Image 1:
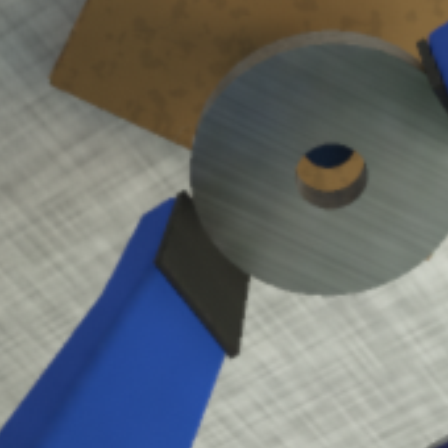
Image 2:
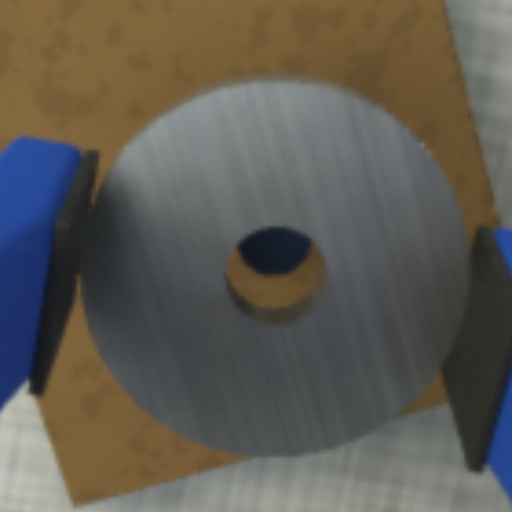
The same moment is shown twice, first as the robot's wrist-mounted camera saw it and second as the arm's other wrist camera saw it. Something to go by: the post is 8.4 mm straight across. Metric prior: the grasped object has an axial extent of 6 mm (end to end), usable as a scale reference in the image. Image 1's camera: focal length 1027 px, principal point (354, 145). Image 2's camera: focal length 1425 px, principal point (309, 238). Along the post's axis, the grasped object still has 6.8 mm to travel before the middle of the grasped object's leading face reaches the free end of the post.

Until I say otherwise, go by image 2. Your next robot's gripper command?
It's lined up and straight, so slide it straight on.
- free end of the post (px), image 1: (328, 143)
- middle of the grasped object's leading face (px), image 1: (329, 159)
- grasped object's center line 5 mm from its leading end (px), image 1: (331, 174)
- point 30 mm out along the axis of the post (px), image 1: (343, 241)
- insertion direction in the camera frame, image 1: [-0.08, -0.41, 0.91]
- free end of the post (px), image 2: (274, 239)
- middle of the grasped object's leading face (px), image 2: (274, 261)
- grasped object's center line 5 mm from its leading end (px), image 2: (276, 274)
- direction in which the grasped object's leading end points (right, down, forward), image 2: [-0.06, -0.24, 0.97]
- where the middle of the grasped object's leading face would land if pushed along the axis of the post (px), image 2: (272, 245)
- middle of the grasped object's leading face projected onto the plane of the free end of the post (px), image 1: (326, 140)
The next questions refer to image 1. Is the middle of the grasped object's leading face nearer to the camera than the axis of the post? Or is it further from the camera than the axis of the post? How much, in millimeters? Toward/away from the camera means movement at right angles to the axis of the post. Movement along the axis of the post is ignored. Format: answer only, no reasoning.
0.6 mm nearer
